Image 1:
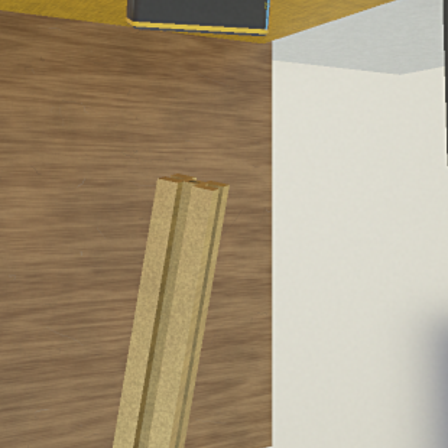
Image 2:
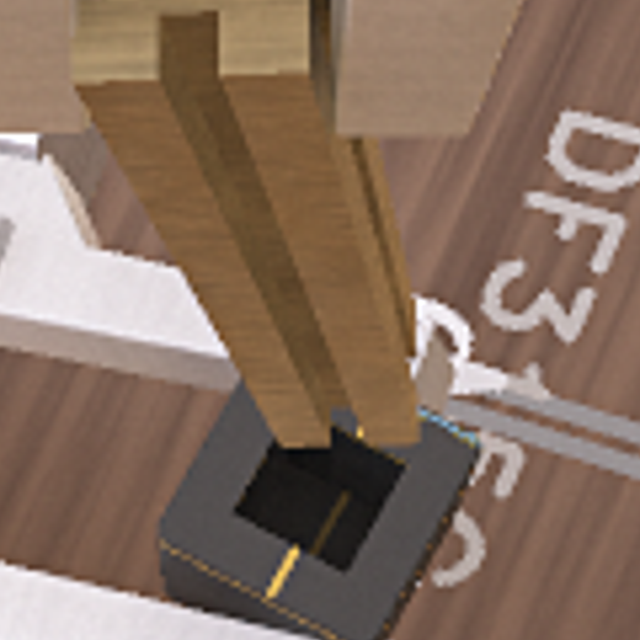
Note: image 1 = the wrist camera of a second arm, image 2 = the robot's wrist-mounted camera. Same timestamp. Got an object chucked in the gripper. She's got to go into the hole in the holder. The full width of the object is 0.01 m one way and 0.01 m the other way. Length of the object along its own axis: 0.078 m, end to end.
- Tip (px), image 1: x=194, y=181
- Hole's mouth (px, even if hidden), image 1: x=192, y=29
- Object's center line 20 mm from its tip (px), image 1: x=175, y=292
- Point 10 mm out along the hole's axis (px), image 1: x=188, y=88
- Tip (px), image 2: x=349, y=378
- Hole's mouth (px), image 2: x=320, y=487
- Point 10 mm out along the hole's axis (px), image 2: x=325, y=457
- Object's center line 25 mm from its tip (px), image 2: x=315, y=290
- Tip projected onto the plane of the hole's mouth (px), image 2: x=332, y=467
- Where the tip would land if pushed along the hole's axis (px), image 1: x=204, y=30
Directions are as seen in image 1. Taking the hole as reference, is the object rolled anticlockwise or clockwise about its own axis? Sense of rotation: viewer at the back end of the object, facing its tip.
Anticlockwise
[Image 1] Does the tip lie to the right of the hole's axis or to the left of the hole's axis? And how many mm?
2 mm right
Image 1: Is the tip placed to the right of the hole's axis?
Yes
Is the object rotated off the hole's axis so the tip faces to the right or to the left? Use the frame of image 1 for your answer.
Right
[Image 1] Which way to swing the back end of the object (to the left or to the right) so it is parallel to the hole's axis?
Right
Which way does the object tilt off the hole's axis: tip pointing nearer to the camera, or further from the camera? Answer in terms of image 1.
Further
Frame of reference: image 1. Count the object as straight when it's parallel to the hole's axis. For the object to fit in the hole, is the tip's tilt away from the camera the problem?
Yes
